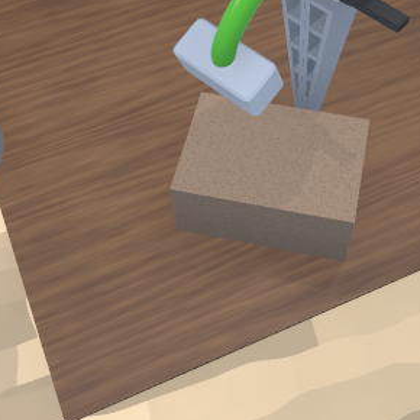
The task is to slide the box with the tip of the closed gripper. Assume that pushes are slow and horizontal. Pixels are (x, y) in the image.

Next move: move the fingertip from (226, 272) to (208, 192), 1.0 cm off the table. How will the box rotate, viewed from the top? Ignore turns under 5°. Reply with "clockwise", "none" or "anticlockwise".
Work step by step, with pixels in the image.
In the image, it goes mostly up.
The center of mass is at (271, 175). Projected to the push's height, it's at (271, 188).
The push's line passes left of the center of mass.
Pushing up, left of the center of mass, turns it clockwise.
Answer: clockwise
